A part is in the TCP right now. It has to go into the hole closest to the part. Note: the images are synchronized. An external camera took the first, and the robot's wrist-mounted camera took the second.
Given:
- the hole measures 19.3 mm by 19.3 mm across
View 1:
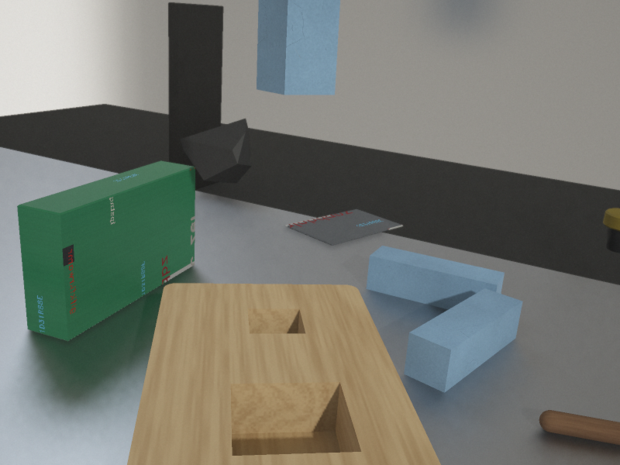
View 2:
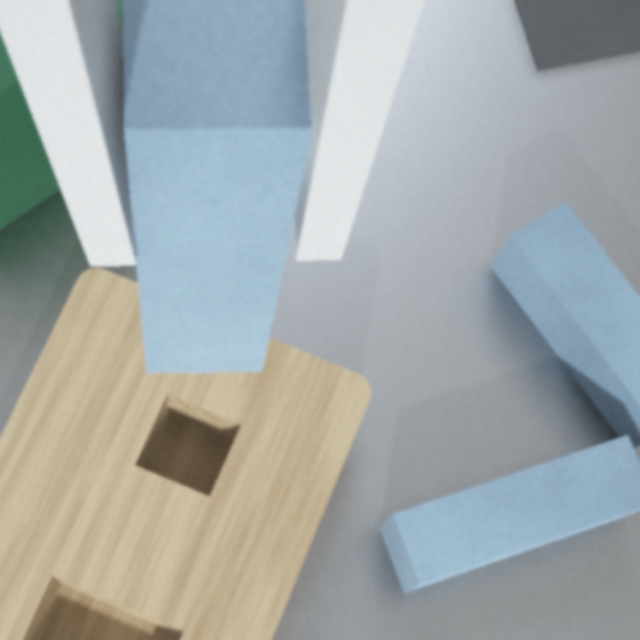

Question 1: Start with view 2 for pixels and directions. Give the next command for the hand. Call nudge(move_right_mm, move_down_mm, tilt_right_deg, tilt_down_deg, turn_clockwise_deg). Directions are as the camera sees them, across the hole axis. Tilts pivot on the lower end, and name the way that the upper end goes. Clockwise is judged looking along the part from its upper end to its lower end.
nudge(-2.1, -0.6, 0, 3, 25)
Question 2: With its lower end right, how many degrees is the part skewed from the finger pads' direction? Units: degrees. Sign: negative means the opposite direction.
-2.7
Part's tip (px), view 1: (295, 92)
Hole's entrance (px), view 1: (275, 320)
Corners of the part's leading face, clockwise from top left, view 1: (256, 89), (304, 89), (334, 95), (284, 94)
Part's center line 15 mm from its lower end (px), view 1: (297, 43)
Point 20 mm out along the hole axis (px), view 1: (278, 268)
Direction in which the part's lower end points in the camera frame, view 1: [-0.05, 0.96, 0.29]
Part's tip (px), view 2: (202, 318)
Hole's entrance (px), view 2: (188, 444)
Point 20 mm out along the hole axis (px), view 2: (188, 420)
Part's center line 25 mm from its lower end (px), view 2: (206, 240)
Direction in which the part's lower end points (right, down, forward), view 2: [-0.05, 0.25, 0.97]
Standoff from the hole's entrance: 81 mm
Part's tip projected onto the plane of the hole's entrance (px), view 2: (197, 447)
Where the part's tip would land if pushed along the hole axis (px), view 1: (281, 320)
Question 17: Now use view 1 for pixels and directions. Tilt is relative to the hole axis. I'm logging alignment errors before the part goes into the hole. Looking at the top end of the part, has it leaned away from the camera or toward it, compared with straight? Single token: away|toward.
away
